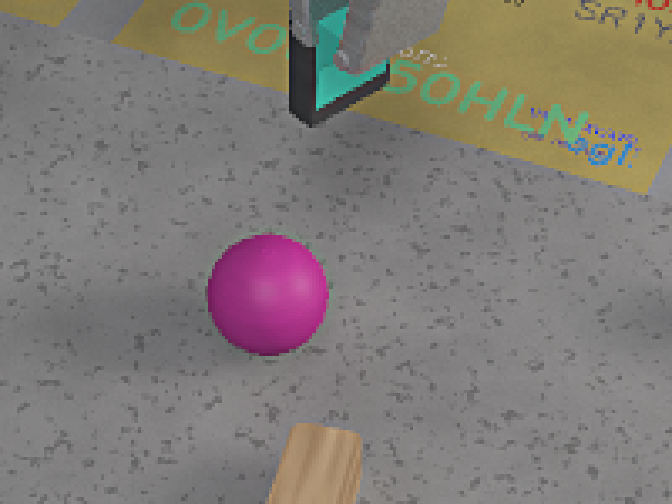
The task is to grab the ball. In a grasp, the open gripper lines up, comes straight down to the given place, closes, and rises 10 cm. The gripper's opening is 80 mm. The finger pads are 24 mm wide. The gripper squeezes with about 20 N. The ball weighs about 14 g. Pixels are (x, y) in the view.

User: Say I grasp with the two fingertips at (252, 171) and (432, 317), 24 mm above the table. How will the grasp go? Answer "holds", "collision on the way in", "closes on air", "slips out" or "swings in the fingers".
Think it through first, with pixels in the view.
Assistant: Way in: clear.
The fingers overlap it by 4 mm from their tips.
They meet a corner or a slope.
That's too steep for friction to hold.
Answer: slips out
